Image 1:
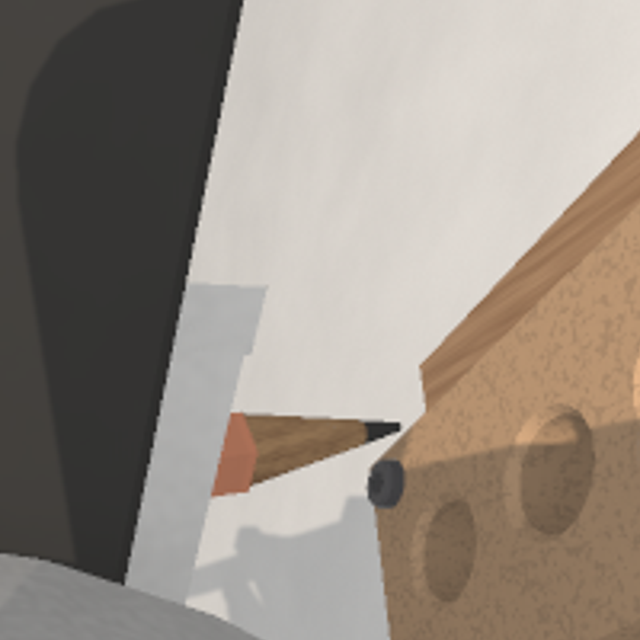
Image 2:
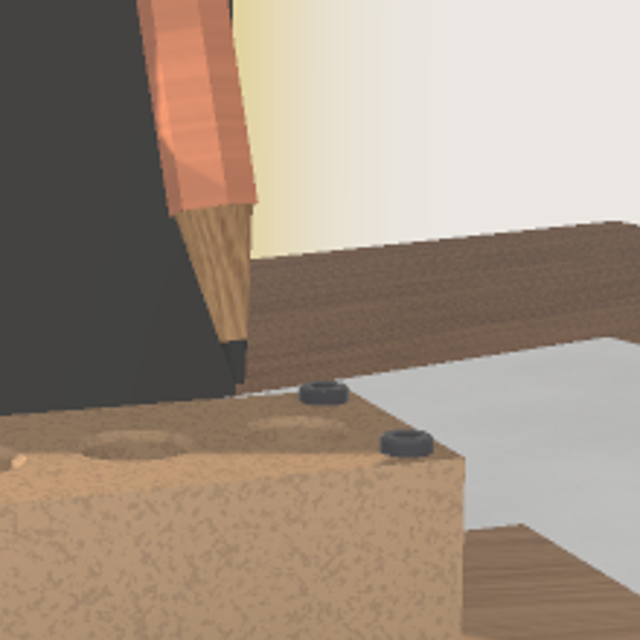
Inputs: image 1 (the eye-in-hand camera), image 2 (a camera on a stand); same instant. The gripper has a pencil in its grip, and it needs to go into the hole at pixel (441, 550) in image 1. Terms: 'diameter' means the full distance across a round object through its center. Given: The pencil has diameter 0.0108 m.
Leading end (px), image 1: (398, 427)
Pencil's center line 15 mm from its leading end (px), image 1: (282, 444)
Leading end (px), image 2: (240, 384)
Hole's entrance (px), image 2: (295, 430)
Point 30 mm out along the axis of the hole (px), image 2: (295, 198)
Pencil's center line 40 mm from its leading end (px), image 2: (190, 52)
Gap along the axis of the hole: 9.4 mm
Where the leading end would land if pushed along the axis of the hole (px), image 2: (240, 459)
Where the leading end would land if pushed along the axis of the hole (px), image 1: (479, 432)
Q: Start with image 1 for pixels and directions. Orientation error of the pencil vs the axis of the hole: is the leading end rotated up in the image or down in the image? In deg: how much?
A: Up, 12°
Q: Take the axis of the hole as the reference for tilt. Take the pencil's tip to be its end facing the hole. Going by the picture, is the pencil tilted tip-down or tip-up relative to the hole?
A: tip-up
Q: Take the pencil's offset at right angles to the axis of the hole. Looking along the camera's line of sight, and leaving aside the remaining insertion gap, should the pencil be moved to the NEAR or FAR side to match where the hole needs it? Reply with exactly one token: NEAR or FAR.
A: FAR
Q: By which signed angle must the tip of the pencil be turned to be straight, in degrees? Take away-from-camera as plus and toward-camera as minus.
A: -10°
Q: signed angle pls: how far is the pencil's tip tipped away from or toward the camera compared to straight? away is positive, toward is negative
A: +10°
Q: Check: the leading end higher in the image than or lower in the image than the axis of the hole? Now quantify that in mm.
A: Higher, 14.8 mm
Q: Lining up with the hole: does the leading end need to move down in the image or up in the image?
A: Down
